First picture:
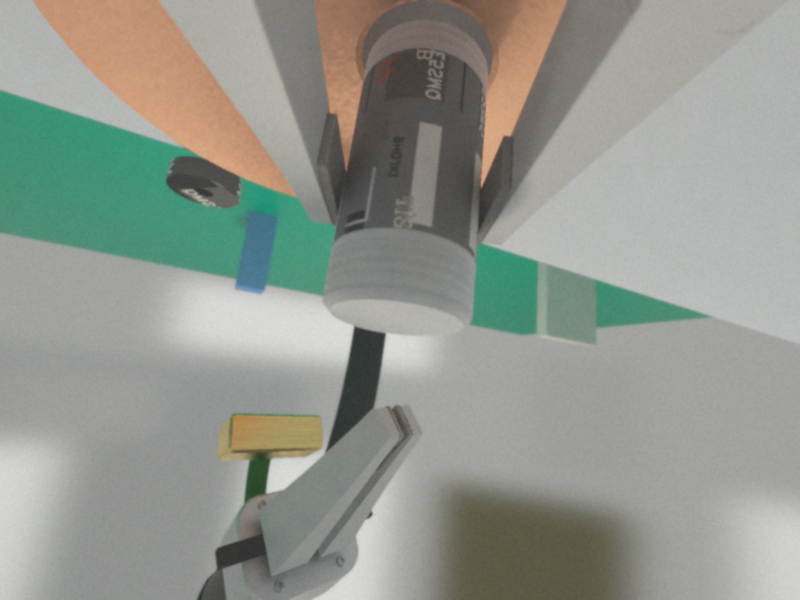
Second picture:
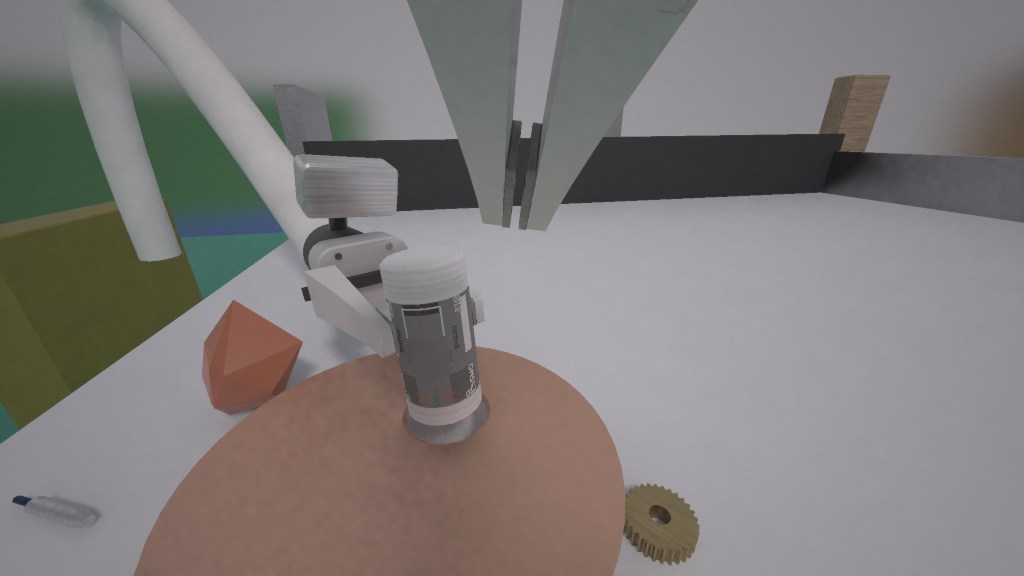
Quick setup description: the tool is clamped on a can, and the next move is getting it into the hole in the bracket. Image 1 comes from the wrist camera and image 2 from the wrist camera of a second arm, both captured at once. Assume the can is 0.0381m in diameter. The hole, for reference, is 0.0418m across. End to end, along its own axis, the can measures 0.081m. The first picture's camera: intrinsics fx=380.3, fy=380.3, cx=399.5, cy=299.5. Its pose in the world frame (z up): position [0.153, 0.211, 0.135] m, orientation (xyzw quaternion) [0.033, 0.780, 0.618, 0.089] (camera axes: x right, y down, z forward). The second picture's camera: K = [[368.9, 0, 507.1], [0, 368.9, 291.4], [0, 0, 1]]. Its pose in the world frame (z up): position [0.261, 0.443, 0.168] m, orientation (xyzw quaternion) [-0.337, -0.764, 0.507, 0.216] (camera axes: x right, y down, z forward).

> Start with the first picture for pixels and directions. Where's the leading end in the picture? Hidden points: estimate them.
(426, 75)

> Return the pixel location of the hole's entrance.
(426, 67)

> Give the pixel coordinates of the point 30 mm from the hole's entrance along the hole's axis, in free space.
(418, 149)

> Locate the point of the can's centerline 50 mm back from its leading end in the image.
(409, 214)

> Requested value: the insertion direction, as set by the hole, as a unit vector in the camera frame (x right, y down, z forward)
[0.10, -0.97, 0.22]

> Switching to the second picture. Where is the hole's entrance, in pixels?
(447, 411)

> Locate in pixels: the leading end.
(446, 403)

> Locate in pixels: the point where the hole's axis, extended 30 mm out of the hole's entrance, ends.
(442, 363)

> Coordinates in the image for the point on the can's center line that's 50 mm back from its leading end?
(432, 317)

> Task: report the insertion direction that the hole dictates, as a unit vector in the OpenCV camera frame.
[0.01, 0.92, 0.39]

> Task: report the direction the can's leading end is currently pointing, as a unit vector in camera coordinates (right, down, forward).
[0.08, 0.93, 0.35]

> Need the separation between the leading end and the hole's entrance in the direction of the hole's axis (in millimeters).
4.1 mm

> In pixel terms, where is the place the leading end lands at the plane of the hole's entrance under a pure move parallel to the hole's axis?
(446, 409)

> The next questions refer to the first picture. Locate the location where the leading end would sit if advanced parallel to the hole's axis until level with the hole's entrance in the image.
(427, 64)

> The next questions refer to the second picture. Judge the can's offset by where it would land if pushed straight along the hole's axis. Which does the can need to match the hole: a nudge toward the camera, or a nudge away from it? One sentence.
It needs a nudge toward the camera.

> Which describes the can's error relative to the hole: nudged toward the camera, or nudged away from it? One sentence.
It's nudged away from the camera.

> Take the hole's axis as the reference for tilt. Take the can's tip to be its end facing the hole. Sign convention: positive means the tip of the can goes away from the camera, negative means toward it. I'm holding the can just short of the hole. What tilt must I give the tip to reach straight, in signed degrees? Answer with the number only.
3

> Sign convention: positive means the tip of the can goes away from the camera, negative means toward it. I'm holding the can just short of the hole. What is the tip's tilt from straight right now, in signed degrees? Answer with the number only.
-3

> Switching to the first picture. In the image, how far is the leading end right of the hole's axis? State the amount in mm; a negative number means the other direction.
0.4

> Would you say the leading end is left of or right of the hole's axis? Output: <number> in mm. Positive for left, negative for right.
-0.4
